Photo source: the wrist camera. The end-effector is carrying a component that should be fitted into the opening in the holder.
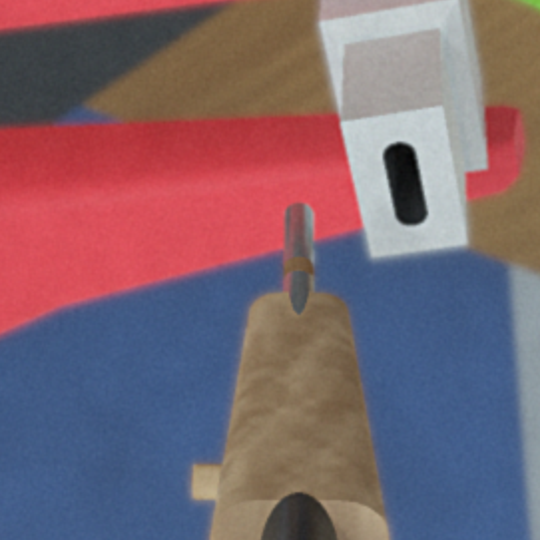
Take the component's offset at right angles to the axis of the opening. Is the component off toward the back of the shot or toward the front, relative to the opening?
Toward the front

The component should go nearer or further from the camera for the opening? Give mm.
Further, 3.2 mm.

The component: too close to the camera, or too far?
Too close

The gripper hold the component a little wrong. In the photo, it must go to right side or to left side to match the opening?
Right side

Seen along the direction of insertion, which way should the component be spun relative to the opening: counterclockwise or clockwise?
It should be spun counterclockwise.

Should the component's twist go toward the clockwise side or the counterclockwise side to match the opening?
counterclockwise

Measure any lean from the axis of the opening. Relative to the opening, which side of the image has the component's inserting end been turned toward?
Left

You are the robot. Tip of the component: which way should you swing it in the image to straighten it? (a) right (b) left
a
